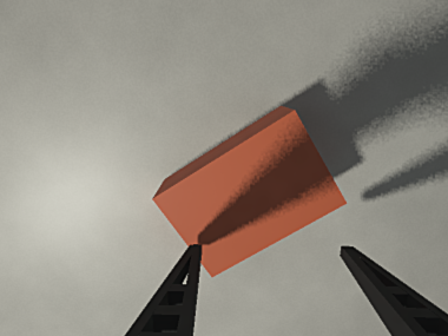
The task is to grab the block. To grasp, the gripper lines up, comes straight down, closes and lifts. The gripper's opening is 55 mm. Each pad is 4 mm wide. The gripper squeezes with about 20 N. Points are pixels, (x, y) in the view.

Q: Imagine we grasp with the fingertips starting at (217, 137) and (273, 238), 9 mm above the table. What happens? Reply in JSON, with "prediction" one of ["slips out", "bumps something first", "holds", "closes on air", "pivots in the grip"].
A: {"prediction": "holds"}
